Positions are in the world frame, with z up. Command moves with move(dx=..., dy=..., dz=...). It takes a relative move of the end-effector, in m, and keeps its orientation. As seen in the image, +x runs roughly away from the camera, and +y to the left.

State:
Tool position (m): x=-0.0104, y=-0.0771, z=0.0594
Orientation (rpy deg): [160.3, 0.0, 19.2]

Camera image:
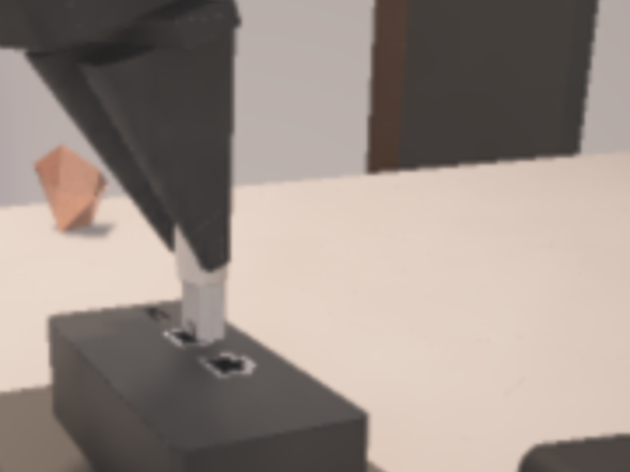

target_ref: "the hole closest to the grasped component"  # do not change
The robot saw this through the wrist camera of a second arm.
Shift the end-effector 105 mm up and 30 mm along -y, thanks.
move(dx=0.0000, dy=-0.0300, dz=0.1050)

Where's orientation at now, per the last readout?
[160.3, 0.0, 19.2]
